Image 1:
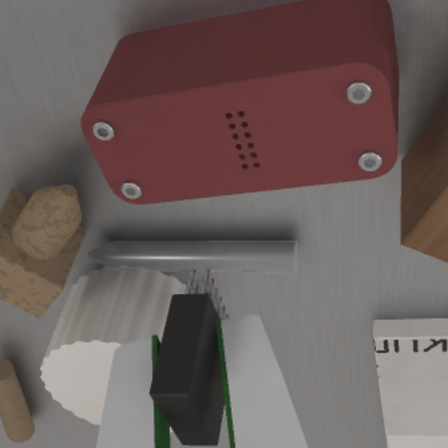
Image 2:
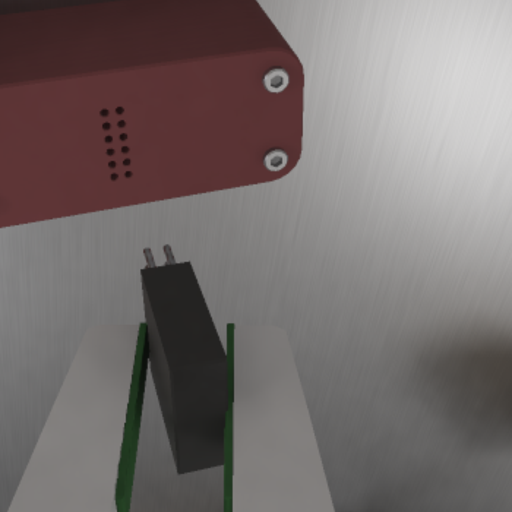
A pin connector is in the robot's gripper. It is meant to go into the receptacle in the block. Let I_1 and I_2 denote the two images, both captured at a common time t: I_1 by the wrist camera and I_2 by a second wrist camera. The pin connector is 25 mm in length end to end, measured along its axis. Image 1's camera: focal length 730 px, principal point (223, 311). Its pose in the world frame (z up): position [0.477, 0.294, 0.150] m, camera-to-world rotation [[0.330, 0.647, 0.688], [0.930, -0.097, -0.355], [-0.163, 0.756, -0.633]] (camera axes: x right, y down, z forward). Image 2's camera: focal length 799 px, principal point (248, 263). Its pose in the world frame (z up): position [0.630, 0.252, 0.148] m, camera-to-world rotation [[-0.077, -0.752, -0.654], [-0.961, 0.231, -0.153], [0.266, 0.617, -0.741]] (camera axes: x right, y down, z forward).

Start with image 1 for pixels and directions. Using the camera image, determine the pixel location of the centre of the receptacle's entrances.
(243, 141)
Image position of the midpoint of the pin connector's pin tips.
(210, 293)
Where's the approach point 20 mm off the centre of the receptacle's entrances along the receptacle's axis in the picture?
(227, 206)
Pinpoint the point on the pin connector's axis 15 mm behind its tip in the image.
(195, 368)
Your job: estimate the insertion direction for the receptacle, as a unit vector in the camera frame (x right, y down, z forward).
[0.16, -0.76, 0.63]
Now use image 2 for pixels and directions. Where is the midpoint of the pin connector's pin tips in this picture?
(160, 289)
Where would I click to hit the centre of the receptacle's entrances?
(117, 144)
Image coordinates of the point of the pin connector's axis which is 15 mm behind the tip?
(183, 362)
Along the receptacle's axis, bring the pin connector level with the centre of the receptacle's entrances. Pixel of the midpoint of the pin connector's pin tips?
(116, 136)
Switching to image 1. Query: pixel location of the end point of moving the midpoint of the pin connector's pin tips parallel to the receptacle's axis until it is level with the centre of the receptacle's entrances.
(244, 148)
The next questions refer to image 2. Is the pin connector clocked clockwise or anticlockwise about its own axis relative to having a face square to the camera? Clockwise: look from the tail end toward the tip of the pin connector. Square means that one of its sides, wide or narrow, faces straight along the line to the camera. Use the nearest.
Clockwise
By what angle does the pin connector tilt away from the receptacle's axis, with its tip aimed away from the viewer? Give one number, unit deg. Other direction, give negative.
5
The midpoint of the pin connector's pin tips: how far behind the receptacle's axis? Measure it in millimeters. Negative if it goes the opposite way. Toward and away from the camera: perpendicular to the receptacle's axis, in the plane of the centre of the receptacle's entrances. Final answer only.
-1.6
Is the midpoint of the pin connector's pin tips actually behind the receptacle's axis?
No
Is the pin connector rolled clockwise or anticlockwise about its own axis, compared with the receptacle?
Clockwise
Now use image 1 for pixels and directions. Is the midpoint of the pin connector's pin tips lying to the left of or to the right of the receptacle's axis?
Right
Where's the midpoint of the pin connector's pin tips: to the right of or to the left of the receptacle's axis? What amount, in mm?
0.6 mm right
